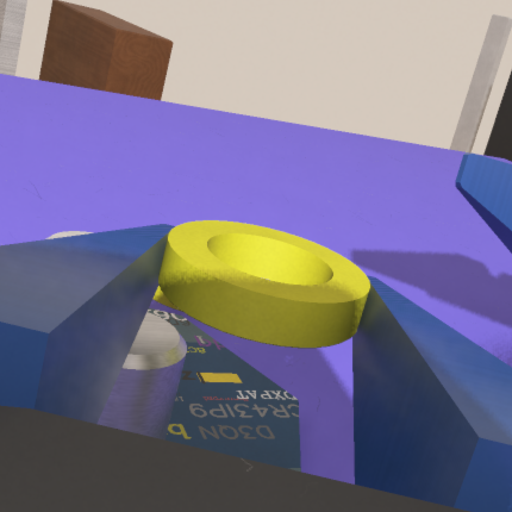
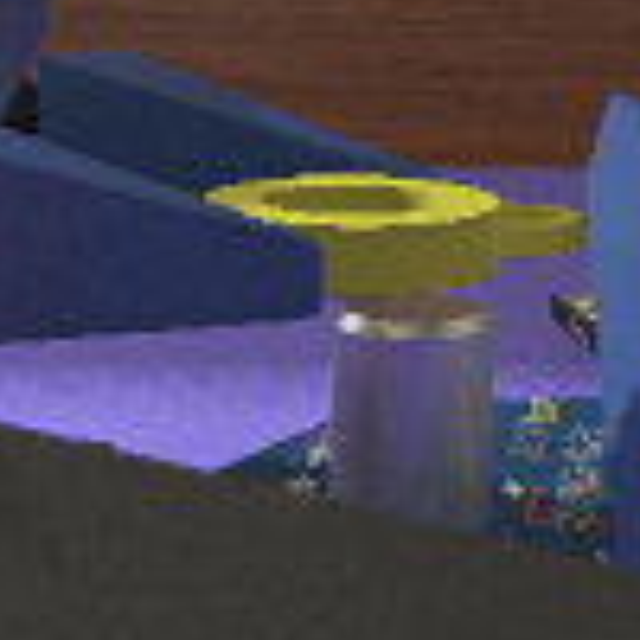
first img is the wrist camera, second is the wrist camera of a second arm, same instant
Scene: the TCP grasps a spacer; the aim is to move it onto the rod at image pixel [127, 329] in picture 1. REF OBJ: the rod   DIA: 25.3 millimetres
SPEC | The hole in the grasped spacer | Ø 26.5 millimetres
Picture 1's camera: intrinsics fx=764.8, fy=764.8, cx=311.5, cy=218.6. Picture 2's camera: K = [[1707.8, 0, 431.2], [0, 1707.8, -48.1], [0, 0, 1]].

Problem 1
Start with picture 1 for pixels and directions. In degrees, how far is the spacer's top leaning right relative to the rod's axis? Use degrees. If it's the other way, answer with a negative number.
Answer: 0
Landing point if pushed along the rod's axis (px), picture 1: (246, 348)
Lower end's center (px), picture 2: (350, 264)
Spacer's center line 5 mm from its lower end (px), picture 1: (265, 277)
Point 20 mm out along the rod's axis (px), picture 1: (147, 237)
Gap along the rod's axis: 11.3 mm
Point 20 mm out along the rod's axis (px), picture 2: (415, 179)
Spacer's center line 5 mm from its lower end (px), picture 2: (350, 229)
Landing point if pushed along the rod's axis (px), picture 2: (348, 342)
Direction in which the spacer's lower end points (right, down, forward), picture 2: [-0.02, 1.00, 0.02]
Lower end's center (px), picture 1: (259, 299)
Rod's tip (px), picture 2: (413, 306)
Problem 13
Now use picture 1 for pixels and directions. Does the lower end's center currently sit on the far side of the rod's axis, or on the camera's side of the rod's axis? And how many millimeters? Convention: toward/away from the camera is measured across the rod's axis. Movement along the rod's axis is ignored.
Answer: Far side, 3.5 mm
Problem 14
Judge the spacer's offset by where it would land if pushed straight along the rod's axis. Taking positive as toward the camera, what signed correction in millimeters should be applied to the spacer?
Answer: +3.5 mm
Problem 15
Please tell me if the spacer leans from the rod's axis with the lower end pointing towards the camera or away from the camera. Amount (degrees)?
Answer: 0°
